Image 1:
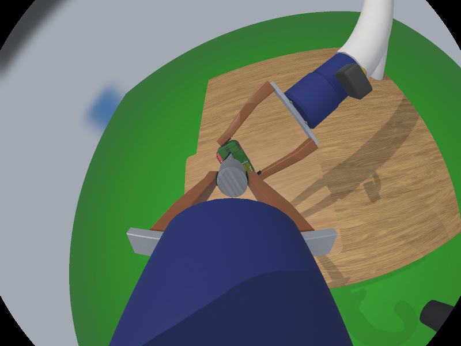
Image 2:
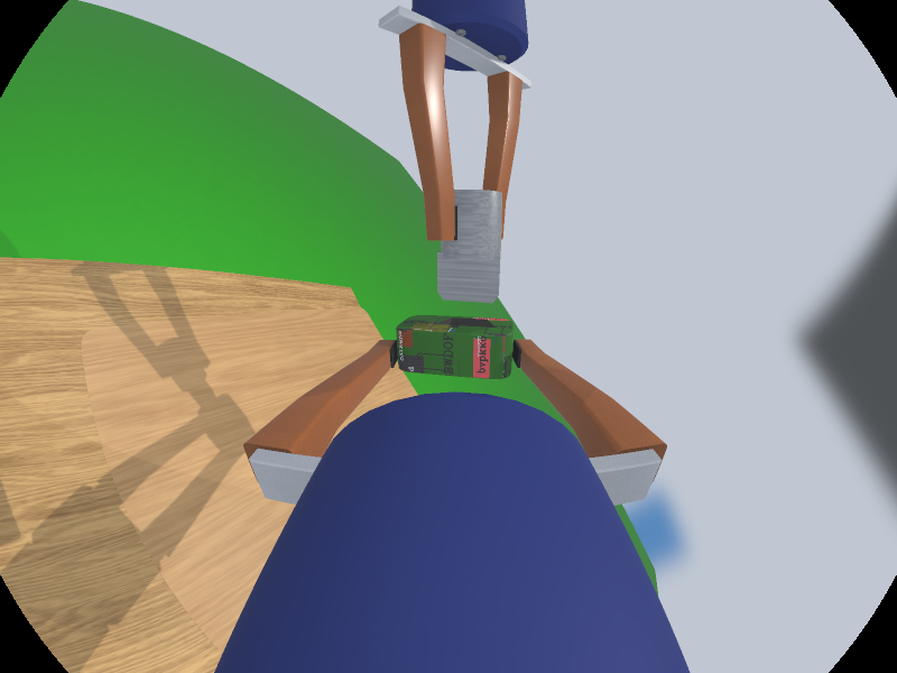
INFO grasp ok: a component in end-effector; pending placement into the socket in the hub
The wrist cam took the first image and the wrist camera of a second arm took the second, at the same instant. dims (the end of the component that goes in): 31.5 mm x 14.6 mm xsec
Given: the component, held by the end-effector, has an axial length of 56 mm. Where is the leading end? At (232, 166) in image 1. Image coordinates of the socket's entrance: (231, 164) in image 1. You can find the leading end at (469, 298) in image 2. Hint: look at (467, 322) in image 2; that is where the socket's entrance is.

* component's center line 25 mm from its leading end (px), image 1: (232, 172)
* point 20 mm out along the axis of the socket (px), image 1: (231, 169)
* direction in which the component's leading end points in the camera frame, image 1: [0.01, -0.31, 0.95]
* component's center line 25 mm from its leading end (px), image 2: (470, 251)
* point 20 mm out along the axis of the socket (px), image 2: (467, 285)
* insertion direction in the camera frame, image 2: [0.01, 0.95, 0.30]
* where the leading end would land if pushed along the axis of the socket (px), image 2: (469, 323)
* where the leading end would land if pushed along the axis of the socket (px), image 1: (232, 162)
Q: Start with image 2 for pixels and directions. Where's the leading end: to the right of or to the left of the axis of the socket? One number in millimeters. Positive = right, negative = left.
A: +1
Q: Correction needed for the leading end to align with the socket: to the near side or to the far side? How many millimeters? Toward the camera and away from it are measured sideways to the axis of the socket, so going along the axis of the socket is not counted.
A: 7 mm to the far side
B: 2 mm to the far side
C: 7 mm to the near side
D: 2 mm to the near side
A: B
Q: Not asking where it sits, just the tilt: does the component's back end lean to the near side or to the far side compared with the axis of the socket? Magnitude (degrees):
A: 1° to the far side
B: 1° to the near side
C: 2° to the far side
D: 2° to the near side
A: D
